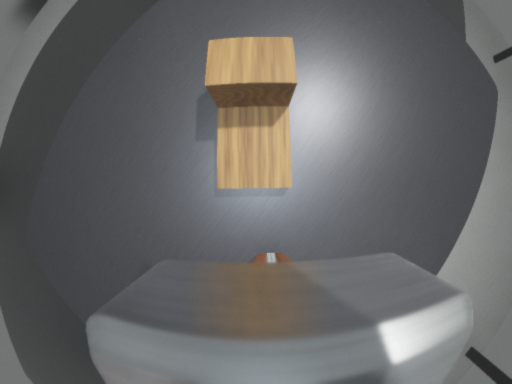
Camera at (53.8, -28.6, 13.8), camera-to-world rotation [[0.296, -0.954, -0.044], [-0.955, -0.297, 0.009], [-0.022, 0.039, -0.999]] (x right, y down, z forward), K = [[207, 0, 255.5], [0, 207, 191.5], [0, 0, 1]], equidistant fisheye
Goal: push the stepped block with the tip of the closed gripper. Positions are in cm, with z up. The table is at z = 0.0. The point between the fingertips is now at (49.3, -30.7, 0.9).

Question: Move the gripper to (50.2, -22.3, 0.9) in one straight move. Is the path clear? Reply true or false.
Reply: true

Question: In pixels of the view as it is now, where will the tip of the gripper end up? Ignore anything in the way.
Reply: (156, 206)

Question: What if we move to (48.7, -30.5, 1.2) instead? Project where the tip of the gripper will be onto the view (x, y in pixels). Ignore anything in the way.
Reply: (265, 267)
